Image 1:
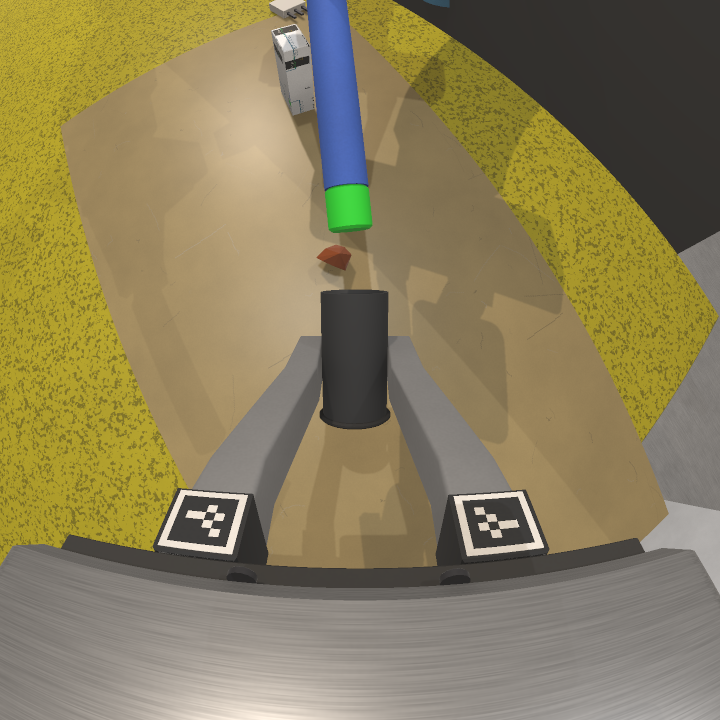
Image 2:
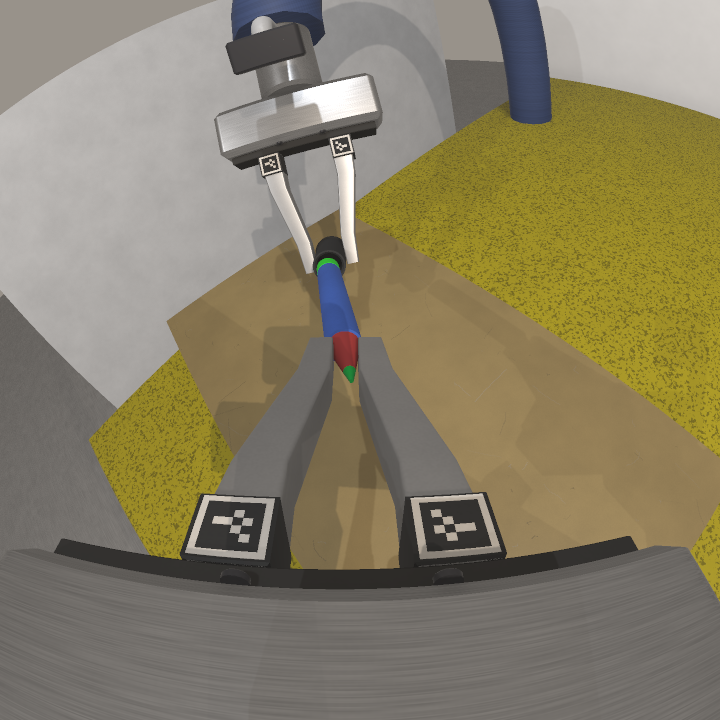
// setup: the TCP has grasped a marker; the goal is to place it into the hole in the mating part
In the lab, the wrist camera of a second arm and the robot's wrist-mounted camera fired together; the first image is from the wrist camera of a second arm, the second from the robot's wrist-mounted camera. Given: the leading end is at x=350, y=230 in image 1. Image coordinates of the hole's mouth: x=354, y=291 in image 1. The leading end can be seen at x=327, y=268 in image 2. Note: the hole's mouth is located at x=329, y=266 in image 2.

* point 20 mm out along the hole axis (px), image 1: x=354, y=235
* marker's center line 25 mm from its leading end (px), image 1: x=343, y=160
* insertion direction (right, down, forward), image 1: [0.00, 0.97, 0.24]
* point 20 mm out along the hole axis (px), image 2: x=327, y=273
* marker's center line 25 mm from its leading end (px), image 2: x=330, y=278
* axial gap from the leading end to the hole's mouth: 21.5 mm
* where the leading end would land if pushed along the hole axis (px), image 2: x=329, y=260
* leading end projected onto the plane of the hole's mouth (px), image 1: x=351, y=292
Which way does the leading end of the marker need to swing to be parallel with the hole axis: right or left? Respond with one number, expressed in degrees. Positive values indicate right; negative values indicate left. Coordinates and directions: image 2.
6
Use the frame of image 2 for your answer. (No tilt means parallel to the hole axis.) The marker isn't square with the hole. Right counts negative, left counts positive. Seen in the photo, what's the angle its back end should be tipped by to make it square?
6°
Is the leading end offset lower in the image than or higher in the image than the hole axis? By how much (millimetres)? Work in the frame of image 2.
higher, 4.1 mm
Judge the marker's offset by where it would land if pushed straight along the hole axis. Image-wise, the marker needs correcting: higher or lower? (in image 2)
Lower
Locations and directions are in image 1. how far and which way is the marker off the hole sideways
1.2 mm left
